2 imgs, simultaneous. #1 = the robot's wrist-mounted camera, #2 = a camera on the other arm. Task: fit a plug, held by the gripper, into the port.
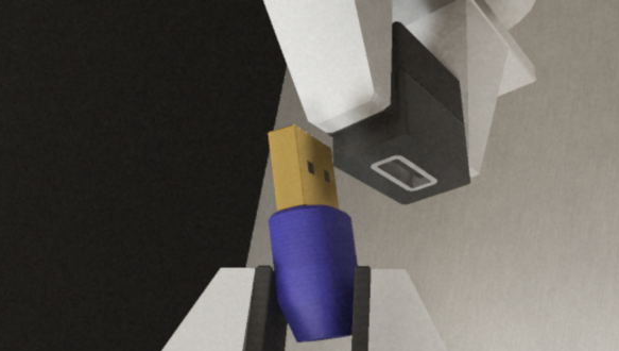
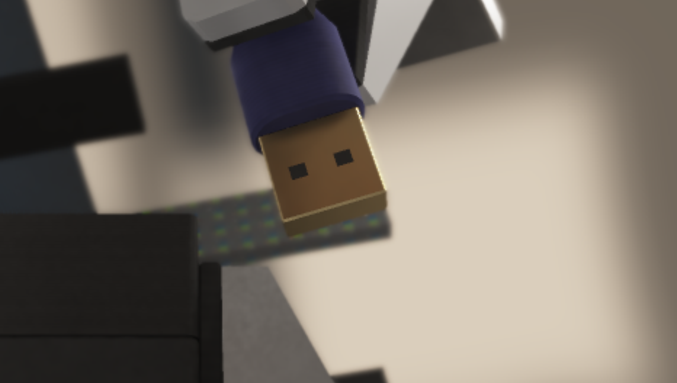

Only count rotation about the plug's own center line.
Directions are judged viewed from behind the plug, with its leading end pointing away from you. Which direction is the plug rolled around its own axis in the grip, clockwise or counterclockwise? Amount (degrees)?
Counterclockwise, 19.0 degrees
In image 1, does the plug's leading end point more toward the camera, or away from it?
Away
